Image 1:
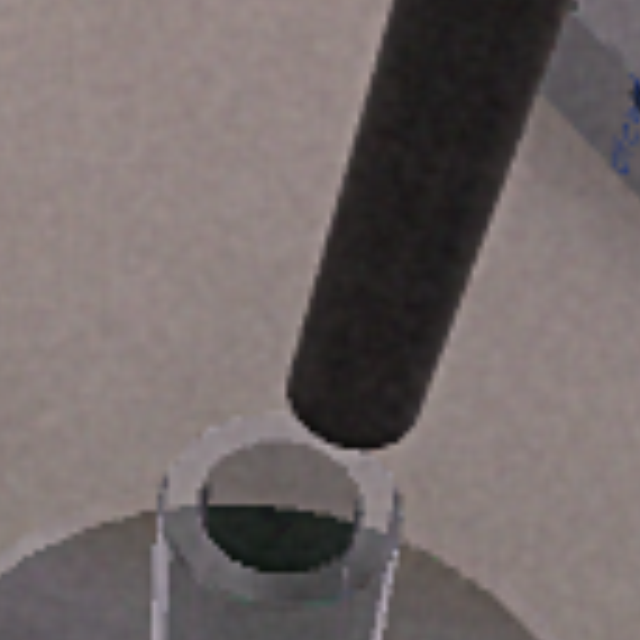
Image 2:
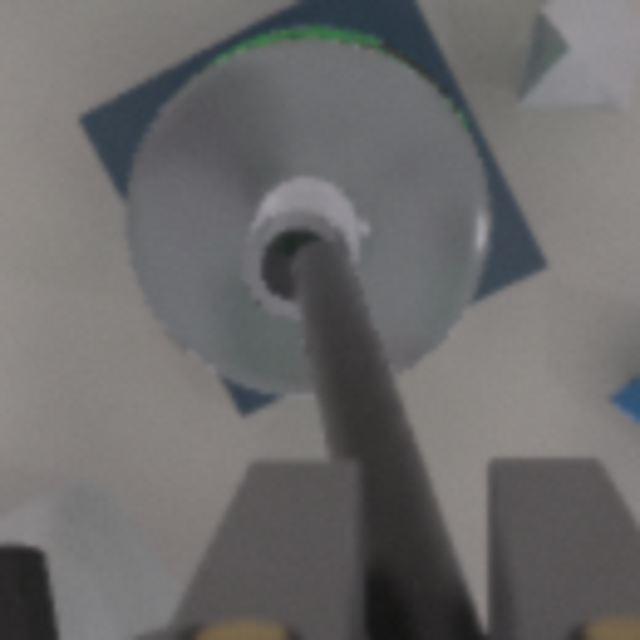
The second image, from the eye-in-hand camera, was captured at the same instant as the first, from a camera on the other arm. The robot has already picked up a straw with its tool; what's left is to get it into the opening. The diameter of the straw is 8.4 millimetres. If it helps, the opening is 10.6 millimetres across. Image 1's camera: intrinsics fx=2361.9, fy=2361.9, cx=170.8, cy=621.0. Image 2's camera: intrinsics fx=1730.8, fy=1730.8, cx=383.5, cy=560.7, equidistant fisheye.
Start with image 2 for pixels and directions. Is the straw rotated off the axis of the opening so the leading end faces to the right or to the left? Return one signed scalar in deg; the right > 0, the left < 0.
-5.5
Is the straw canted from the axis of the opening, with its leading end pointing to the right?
no
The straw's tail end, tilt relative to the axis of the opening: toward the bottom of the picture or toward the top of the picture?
down
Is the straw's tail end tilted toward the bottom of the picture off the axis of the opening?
yes
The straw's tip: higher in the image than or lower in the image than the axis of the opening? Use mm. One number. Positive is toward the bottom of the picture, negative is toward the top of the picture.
-1
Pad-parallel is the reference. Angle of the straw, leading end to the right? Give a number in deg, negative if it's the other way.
-6.4
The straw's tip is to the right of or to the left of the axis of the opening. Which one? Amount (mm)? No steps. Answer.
3 mm right
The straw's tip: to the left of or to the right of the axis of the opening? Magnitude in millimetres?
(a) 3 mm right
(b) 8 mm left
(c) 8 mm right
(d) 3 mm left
a
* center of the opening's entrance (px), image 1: (281, 506)
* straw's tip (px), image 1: (354, 393)
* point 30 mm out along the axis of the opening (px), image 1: (322, 172)
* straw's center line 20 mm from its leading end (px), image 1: (424, 175)
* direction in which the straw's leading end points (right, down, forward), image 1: [-0.12, 0.50, 0.86]
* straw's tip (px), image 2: (321, 270)
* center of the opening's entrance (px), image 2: (298, 265)
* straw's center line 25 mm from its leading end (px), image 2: (335, 320)
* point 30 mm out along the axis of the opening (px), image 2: (288, 313)
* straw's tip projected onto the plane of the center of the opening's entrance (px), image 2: (323, 255)
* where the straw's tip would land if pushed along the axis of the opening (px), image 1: (338, 497)
